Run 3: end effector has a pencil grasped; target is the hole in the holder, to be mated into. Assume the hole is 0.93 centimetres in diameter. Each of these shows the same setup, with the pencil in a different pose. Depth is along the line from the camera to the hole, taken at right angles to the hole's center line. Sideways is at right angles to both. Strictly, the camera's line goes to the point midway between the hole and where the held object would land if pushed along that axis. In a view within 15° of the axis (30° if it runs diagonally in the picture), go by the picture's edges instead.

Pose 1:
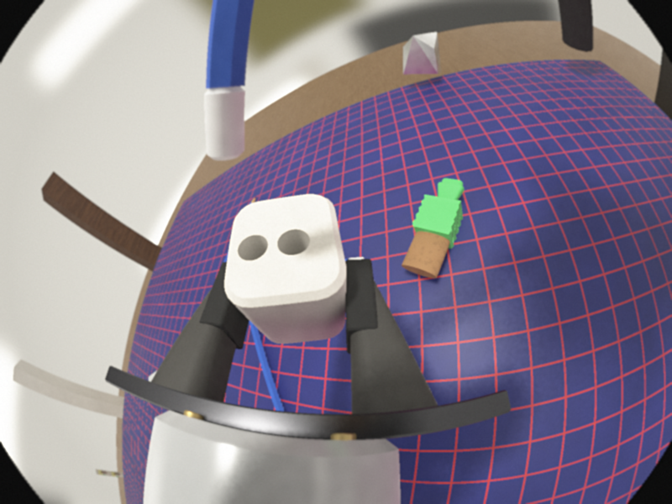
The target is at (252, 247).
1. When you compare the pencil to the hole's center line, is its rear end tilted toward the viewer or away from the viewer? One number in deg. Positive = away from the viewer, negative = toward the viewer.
8

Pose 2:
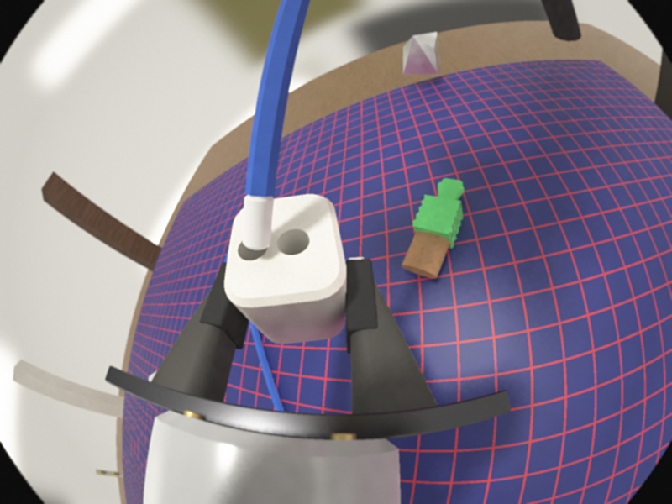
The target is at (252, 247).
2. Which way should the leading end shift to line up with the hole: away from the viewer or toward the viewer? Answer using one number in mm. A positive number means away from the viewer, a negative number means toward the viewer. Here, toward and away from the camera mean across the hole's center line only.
2.6
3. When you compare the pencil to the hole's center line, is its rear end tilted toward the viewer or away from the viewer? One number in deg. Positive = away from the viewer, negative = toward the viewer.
24

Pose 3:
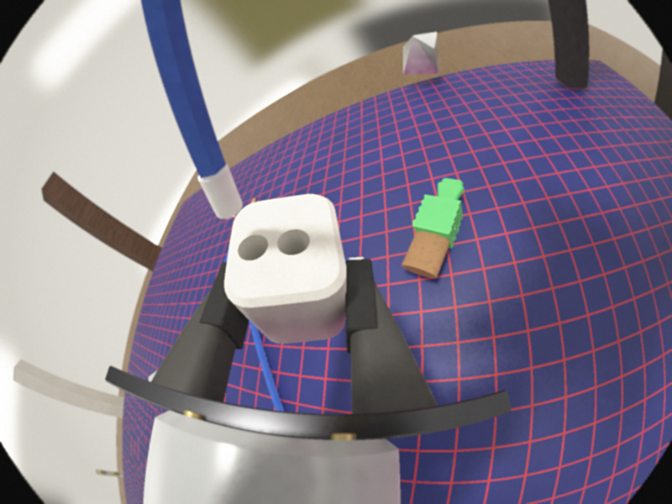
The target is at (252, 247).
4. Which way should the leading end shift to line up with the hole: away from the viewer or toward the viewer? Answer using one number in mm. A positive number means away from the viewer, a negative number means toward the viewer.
-5.0
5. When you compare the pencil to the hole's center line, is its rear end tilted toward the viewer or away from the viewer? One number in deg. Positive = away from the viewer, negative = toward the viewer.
0
